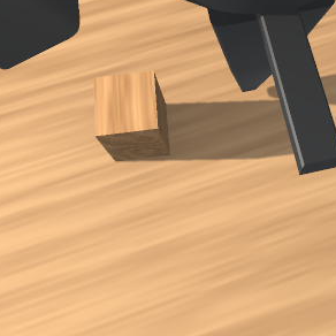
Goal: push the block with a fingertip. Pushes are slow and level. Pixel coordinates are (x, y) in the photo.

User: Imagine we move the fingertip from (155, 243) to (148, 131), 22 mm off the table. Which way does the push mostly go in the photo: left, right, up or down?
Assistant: up

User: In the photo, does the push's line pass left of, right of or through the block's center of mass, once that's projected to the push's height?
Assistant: Right of it

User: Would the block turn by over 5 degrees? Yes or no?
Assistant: Yes
